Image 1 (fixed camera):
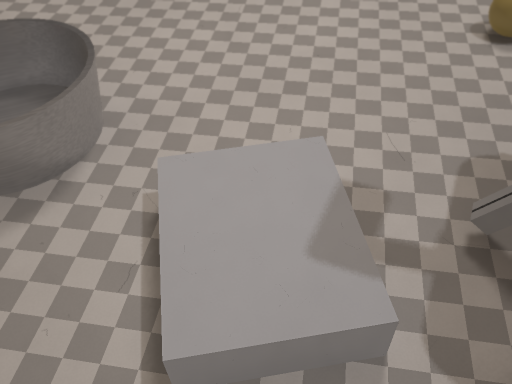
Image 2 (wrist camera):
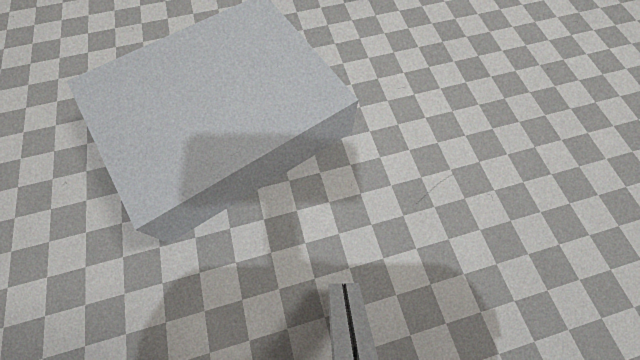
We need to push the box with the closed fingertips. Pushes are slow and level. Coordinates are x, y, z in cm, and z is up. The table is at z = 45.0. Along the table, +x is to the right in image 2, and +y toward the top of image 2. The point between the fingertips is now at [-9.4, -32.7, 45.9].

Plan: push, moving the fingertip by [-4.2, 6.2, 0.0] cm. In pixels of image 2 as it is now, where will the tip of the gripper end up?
[248, 150]

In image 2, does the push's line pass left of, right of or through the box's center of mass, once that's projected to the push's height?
Through it

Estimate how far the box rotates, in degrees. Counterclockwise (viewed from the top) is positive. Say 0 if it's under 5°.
0

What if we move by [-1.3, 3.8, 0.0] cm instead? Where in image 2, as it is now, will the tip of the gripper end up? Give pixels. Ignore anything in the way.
[311, 201]

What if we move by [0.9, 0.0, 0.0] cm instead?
[368, 295]

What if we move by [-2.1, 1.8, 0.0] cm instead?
[289, 249]
